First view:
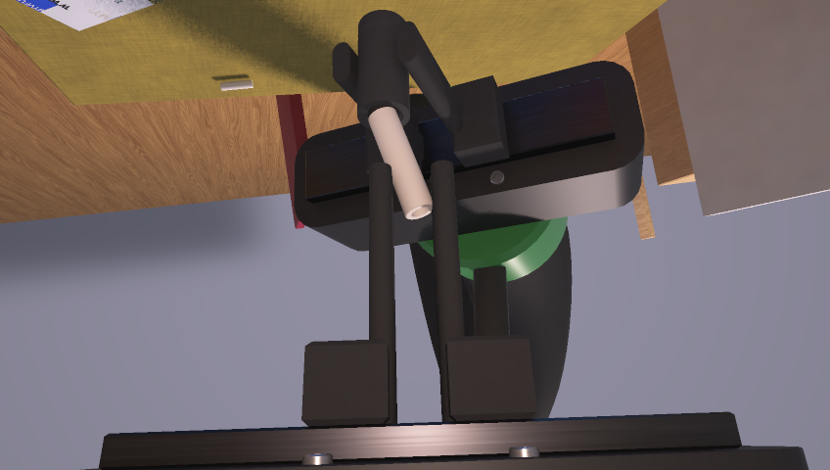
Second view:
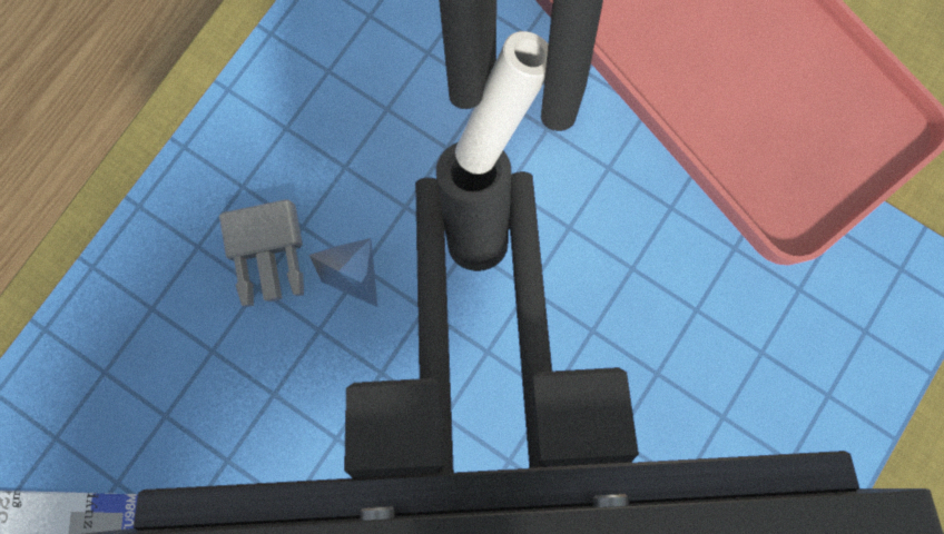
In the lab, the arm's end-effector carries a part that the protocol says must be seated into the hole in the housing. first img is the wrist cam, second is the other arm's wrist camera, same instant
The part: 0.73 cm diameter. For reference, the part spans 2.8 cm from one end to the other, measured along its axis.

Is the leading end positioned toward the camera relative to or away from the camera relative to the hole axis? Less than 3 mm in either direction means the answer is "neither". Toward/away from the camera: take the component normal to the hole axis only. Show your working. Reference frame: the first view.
The first view: leading end at (382, 116), hole at (383, 116)
The second view: leading end at (475, 154), hole at (473, 169)
Let g be the gap along the axis, d the offset away from the first view's camera, and s the offset to the right in the first view
s ≈ -0.4 mm
In the first view it looks 0.0 mm out along the axis: 0.82 g + 0.57 d = 0.0
In the second view it looks 2.5 mm out along the axis: 0.57 g - 0.75 d - 0.34 s = 2.5
Solving: g = 1.4 mm, d = -2.1 mm
Answer: neither
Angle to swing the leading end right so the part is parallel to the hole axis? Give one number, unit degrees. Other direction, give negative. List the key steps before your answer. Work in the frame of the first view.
Leading end at (382, 116)
20 mm back along its center line: (409, 184)
If it were straight, that would be at (383, 188)
The difference has a component of 26.3 px right
At about 4.25 px/mm, that's 26.3 / 4.25 = 6.2 mm
Its rear end leans asin(6.2 / 20) = 18° that way, so its leading end points left
Answer: 18
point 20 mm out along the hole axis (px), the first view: (384, 187)
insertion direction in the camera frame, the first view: [-0.03, -0.93, 0.37]
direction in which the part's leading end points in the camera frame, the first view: [-0.34, -0.88, 0.34]
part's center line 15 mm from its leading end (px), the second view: (501, 106)
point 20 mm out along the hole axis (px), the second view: (468, 91)
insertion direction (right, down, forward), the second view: [0.04, 0.43, 0.90]
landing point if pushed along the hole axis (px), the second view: (475, 159)
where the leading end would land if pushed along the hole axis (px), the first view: (382, 111)
